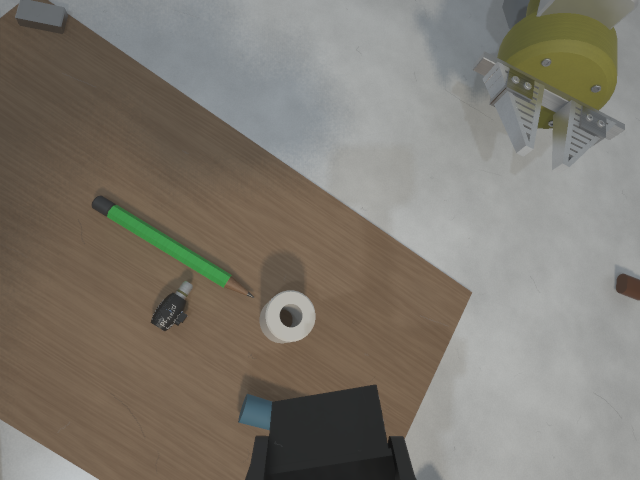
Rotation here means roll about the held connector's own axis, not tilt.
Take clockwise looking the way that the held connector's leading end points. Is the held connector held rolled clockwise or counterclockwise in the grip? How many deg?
13° counterclockwise
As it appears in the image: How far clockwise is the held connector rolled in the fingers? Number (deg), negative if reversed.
-13
